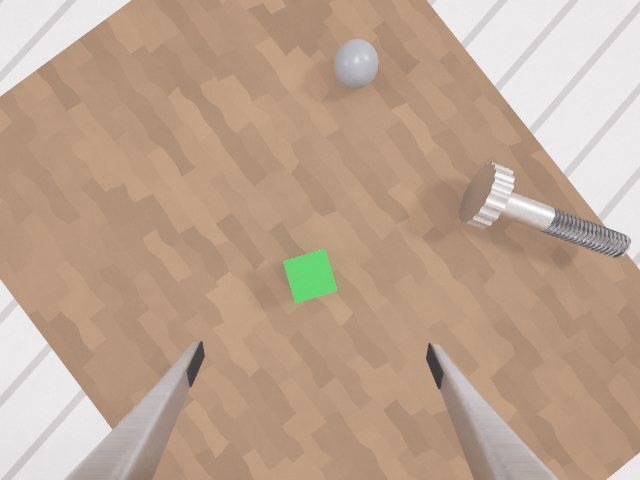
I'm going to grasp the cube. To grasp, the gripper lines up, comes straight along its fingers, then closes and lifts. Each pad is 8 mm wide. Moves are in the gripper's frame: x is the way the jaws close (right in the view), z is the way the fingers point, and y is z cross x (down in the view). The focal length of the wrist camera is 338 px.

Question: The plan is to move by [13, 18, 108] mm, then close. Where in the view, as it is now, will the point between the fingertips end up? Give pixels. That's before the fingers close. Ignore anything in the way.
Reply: [335, 263]

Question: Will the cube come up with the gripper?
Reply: No

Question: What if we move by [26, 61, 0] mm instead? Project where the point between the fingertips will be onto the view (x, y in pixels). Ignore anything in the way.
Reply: [371, 453]

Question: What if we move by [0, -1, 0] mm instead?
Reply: [315, 348]

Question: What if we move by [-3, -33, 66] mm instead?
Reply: [311, 216]

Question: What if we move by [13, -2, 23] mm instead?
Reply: [344, 311]
